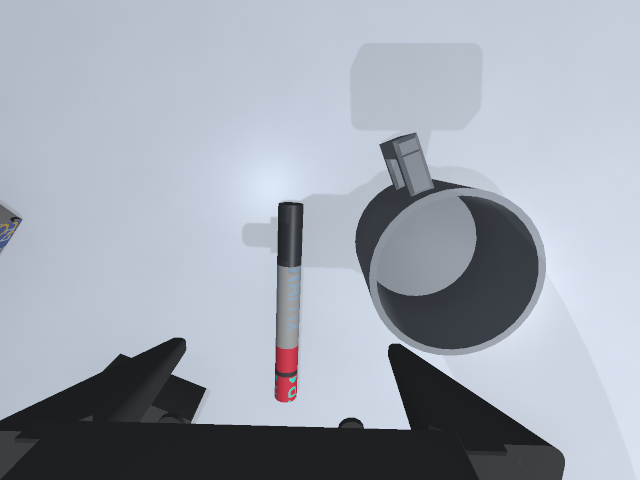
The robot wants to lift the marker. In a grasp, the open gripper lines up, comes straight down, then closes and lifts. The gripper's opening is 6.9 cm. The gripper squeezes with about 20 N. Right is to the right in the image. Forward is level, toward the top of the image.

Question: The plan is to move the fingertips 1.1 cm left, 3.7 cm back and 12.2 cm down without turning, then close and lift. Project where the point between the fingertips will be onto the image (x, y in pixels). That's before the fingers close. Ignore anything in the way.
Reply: (288, 306)

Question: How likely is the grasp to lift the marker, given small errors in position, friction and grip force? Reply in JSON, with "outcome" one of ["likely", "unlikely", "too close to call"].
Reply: {"outcome": "likely"}

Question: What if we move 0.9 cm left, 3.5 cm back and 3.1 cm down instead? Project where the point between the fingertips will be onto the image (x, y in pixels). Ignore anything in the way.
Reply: (274, 383)

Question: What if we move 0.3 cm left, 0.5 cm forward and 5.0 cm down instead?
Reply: (290, 283)
